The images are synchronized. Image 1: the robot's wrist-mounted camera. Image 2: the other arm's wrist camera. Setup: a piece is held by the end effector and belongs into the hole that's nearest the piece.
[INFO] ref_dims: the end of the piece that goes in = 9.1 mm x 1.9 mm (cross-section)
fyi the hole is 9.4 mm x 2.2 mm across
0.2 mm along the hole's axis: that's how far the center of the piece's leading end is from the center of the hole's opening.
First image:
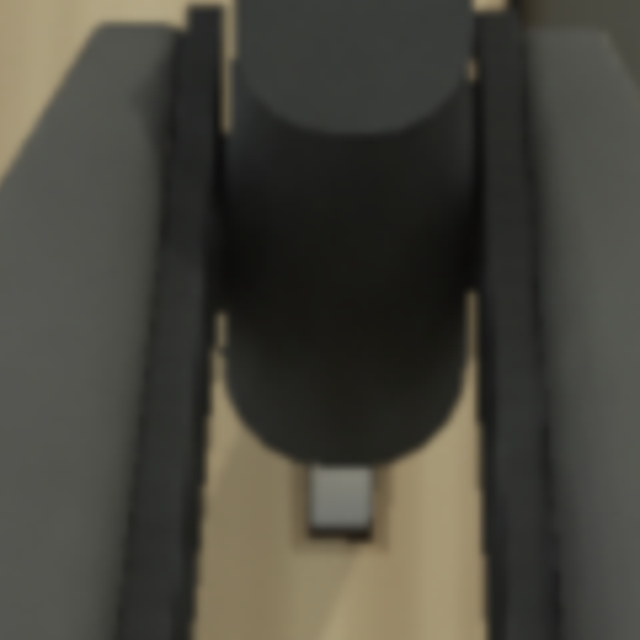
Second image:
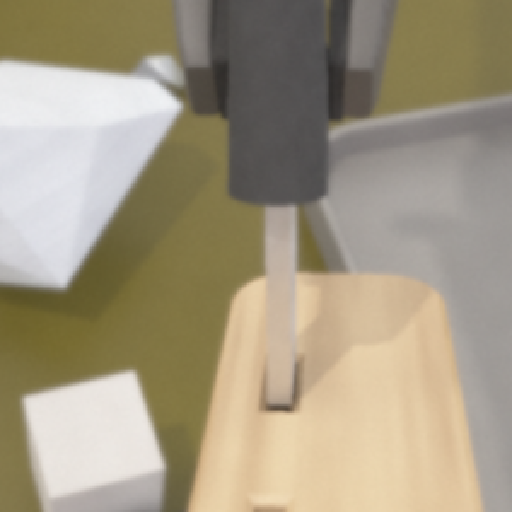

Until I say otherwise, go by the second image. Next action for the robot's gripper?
It's lined up and straight, so slide it straight in.
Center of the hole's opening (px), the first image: (342, 394)
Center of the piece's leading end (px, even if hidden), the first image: (342, 391)
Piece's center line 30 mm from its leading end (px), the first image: (351, 39)
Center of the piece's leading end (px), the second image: (282, 379)
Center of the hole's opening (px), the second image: (282, 381)
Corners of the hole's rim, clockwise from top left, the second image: (271, 355), (298, 355), (294, 409), (265, 409)
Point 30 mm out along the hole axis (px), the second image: (279, 4)
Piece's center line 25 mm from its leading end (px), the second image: (280, 72)
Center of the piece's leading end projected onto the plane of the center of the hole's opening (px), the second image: (282, 381)
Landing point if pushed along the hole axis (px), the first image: (342, 392)
